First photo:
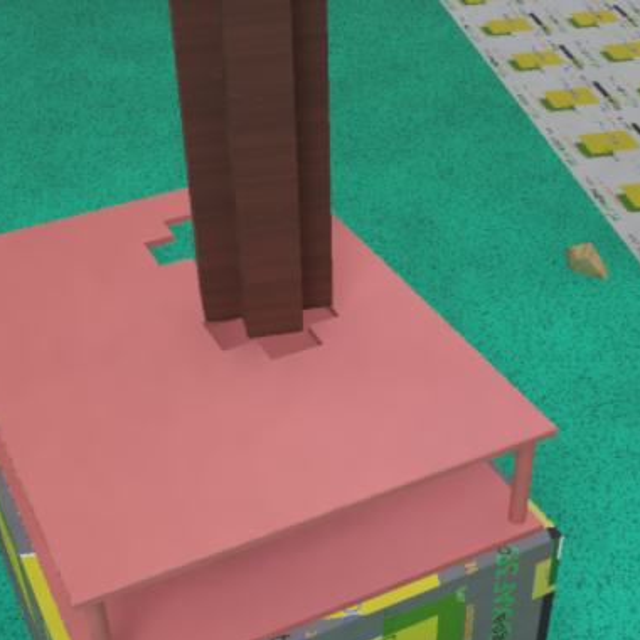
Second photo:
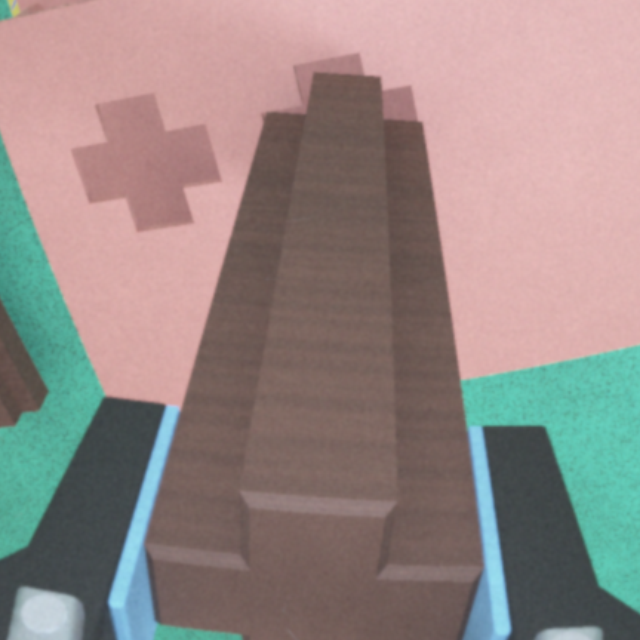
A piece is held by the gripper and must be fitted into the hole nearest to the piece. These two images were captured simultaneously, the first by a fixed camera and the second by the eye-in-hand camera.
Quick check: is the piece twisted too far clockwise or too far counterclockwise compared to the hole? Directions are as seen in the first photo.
clockwise

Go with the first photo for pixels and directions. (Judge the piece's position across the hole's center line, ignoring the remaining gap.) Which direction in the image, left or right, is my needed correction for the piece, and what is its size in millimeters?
Right, 1.2 mm

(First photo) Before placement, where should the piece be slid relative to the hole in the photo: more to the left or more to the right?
It should be slid more to the right.
